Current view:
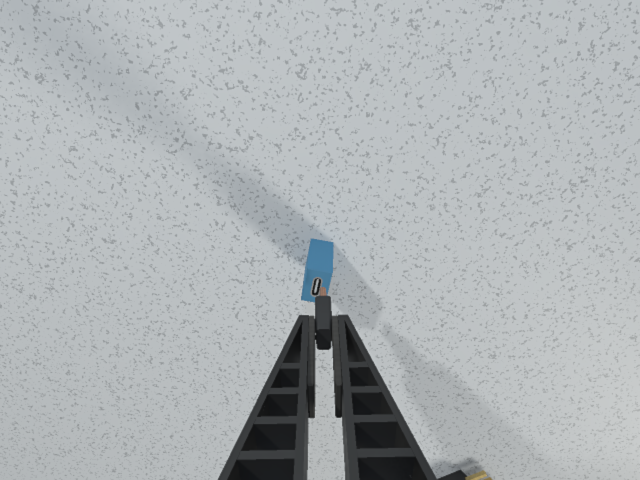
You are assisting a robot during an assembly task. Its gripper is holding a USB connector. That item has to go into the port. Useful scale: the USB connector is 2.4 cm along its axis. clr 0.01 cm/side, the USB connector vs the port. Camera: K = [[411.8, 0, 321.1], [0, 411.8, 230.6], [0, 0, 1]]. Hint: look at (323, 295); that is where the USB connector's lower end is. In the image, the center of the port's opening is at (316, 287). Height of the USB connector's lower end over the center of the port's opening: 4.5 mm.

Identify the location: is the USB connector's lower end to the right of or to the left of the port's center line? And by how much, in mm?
3 mm right
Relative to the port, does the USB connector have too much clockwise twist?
No.
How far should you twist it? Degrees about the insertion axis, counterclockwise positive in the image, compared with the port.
-11
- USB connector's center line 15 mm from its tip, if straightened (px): (321, 320)
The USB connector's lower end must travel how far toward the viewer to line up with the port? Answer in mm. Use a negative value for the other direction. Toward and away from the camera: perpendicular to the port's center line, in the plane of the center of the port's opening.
0
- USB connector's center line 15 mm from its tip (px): (323, 321)
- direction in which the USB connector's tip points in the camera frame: [-0.01, -0.47, 0.88]
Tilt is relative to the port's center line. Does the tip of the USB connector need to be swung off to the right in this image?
Yes.
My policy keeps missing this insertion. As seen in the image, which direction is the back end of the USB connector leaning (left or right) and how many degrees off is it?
Right, 3 degrees
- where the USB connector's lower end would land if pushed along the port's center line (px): (323, 288)
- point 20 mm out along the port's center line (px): (313, 320)
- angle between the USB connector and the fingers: 0°
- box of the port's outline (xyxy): [311, 278, 321, 295]
